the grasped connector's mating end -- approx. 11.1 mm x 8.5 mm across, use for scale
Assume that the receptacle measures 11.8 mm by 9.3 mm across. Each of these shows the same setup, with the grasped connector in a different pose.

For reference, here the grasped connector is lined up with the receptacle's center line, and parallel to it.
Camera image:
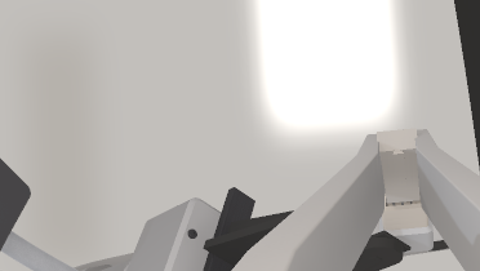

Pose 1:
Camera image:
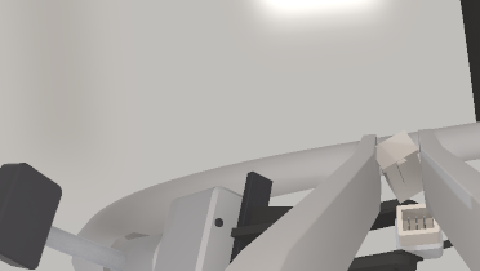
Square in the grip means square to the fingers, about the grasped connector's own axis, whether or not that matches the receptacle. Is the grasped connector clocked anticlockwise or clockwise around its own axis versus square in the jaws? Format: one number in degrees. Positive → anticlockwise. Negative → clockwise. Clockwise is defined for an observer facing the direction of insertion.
24

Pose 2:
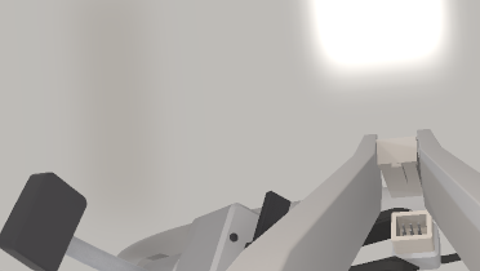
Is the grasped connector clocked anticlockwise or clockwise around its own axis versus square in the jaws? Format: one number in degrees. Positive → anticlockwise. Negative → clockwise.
-3

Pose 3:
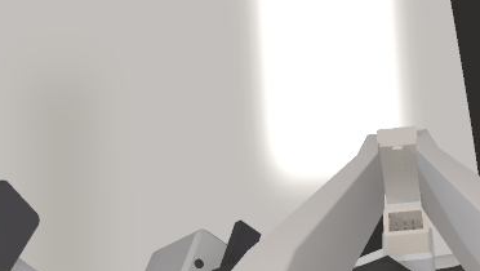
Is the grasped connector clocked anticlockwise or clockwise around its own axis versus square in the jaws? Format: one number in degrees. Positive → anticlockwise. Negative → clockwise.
0

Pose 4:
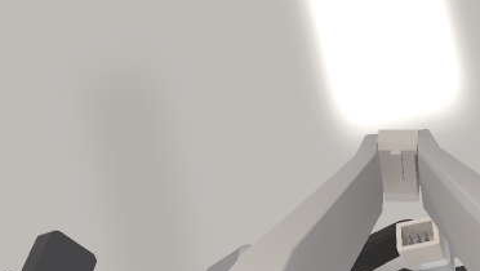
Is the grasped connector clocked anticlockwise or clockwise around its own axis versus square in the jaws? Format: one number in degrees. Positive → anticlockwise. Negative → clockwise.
-8

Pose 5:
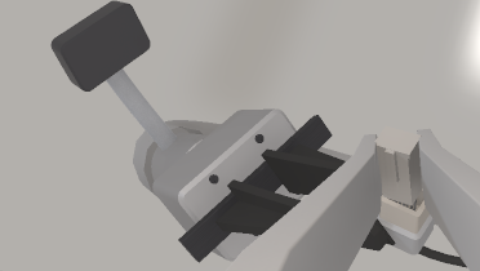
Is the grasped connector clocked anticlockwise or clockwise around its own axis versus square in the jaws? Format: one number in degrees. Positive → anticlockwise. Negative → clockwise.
-29

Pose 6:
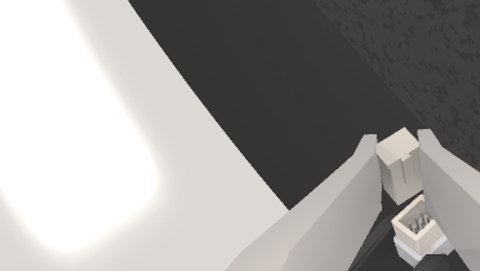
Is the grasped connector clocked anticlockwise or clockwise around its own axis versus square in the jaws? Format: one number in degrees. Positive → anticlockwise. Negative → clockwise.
31

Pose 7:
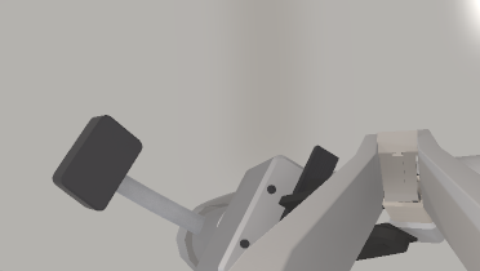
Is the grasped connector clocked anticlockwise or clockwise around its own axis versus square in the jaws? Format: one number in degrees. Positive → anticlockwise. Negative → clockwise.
-3
